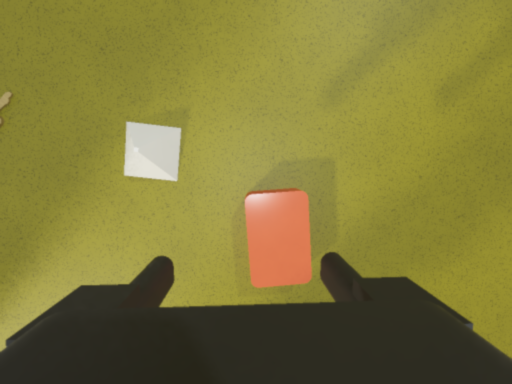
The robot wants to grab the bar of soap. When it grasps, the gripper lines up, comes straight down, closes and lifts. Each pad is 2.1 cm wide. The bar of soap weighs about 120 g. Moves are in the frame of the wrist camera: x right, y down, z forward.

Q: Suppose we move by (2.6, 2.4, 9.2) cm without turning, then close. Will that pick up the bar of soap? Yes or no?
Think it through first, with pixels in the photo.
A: Open fingertips: (233, 263) and (319, 261)
Their height above the table: 1.5 cm
Way in: clear.
The fingers overlap it by 1.1 cm from their tips.
Width at the pads: 5.5 cm
Once gripped, the pads press on it head-on.
Weight: about 120 g
Center of mass: (277, 235), 2.7 cm horizontally from the middle of where it's gripped
The pads can hold that.
Answer: Yes

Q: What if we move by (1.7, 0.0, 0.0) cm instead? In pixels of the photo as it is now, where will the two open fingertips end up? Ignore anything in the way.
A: (202, 272) and (347, 268)

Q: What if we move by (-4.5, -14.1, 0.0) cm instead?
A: (97, 35) and (245, 38)

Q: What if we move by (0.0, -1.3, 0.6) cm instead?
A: (177, 248) and (317, 245)

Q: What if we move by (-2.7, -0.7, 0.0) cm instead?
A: (127, 260) and (275, 257)
